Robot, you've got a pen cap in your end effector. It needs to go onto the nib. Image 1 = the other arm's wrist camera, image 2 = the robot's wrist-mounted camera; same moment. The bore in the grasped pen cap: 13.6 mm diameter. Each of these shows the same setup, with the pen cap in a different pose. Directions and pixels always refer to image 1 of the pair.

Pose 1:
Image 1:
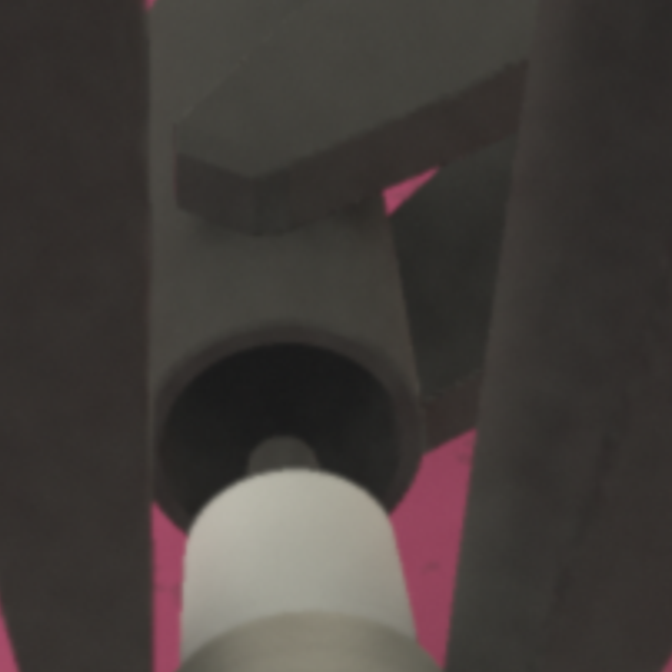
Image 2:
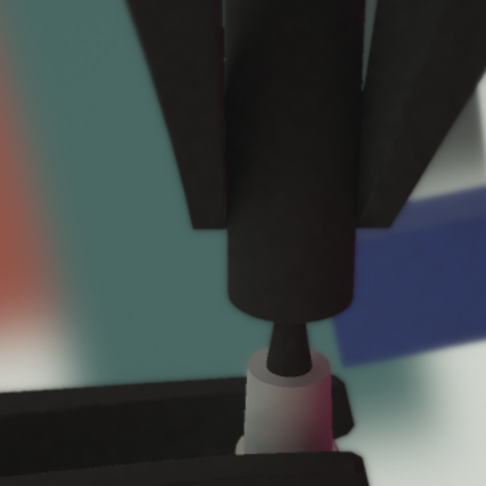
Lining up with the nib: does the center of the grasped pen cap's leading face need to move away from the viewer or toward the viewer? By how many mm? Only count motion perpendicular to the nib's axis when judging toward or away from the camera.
0 mm

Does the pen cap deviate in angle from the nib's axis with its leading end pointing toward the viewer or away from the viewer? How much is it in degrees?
0.0°

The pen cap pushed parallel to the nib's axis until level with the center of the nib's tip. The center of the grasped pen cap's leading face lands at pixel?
(282,464)

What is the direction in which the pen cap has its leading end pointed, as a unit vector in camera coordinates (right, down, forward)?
[-0.01, 0.69, -0.72]

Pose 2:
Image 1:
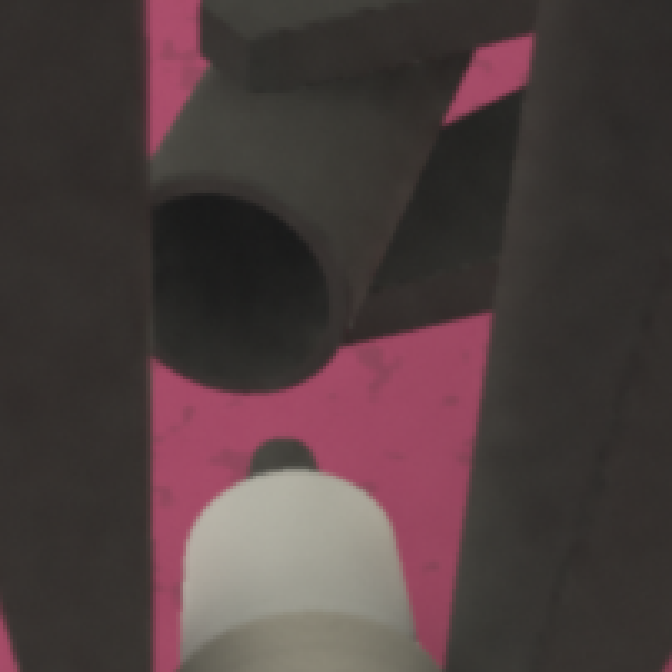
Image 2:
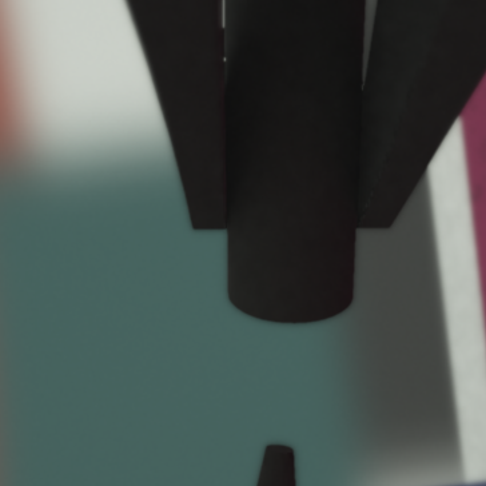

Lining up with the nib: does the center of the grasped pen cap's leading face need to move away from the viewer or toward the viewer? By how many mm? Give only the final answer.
0 mm

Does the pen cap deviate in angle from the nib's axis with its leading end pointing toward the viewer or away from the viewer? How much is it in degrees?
Away, 4.0°

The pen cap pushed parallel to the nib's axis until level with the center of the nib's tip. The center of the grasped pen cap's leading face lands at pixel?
(233,463)

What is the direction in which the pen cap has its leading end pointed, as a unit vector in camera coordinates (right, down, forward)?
[-0.33, 0.72, -0.60]

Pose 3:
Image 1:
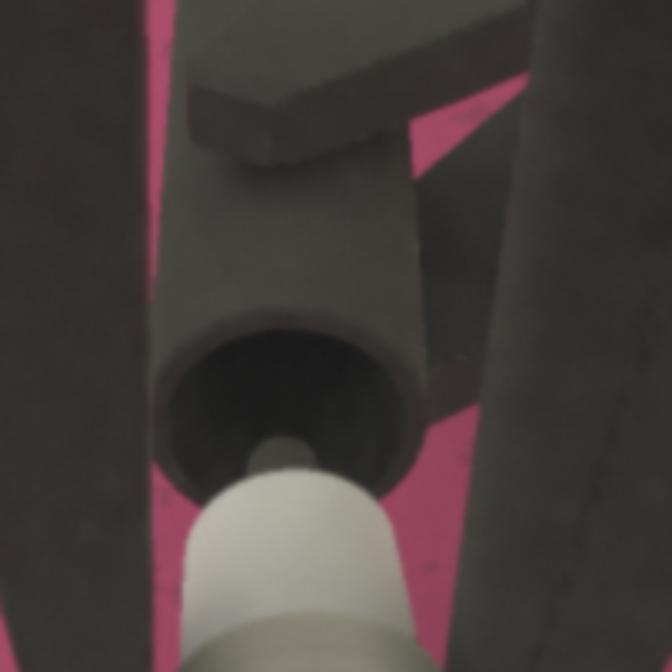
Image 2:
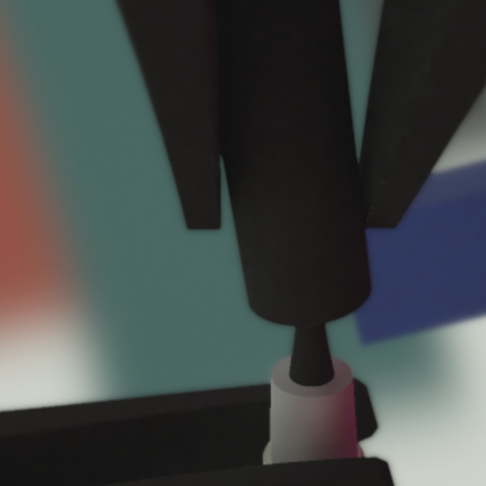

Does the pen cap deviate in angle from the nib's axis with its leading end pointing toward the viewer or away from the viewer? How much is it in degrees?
Away, 5.8°

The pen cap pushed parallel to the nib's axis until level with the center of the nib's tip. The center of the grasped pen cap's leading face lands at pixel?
(288,464)

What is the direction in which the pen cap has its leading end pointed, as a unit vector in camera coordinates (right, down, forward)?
[-0.06, 0.77, -0.64]

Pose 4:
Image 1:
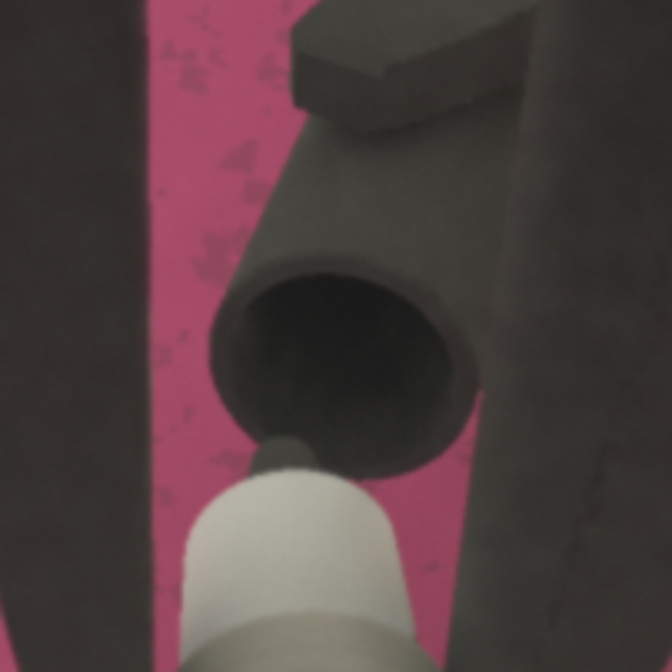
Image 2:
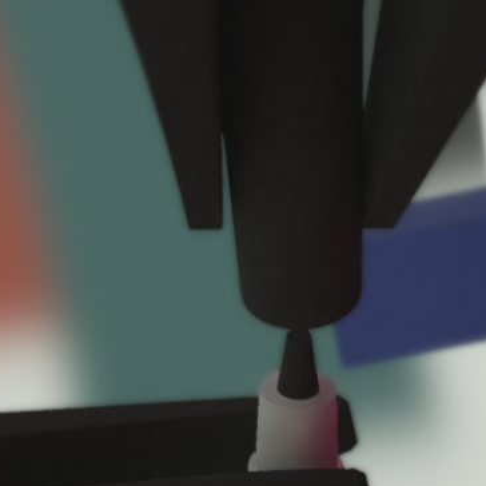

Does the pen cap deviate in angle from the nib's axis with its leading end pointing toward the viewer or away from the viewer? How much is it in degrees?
Away, 2.4°

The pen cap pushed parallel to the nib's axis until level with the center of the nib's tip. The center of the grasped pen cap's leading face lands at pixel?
(350,460)

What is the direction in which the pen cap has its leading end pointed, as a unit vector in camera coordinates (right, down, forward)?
[-0.29, 0.72, -0.63]

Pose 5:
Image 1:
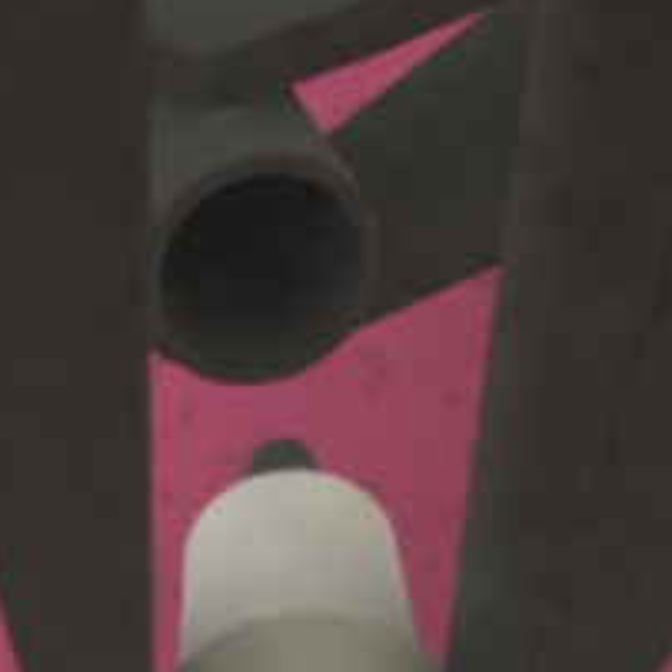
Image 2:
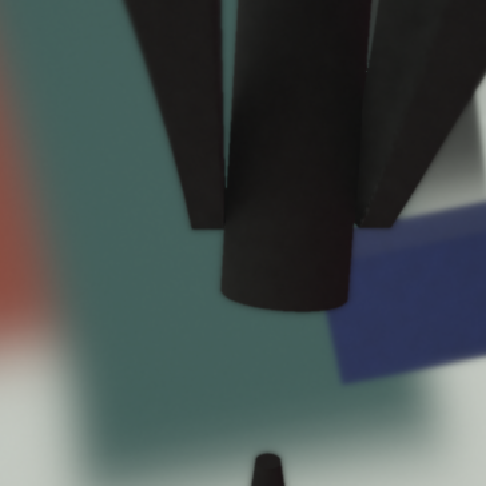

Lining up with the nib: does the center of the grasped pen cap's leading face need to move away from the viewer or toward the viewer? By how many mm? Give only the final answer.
Toward, 2 mm

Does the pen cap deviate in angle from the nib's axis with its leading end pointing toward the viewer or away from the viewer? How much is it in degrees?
Toward, 2.8°

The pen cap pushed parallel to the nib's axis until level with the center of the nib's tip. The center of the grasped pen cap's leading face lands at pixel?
(279,492)

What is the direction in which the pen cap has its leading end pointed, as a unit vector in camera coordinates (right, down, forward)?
[0.18, 0.63, -0.76]

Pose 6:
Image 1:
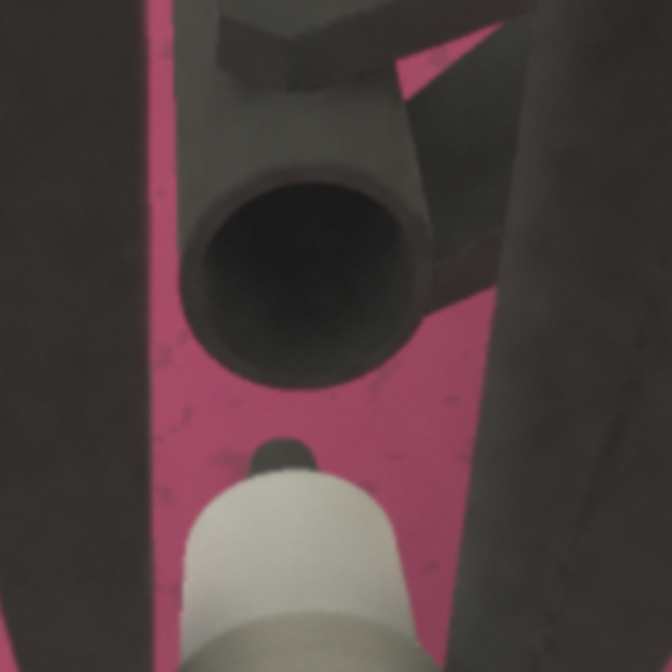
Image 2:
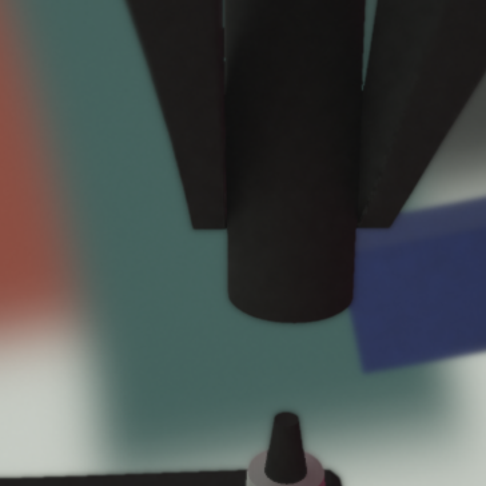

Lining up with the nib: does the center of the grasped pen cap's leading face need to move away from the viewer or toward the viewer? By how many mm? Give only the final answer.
0 mm

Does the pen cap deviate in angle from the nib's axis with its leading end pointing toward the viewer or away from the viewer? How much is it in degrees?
0.0°

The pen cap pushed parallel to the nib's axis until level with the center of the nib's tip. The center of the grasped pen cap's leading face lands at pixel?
(327,466)

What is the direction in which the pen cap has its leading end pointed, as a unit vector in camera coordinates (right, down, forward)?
[-0.01, 0.69, -0.72]
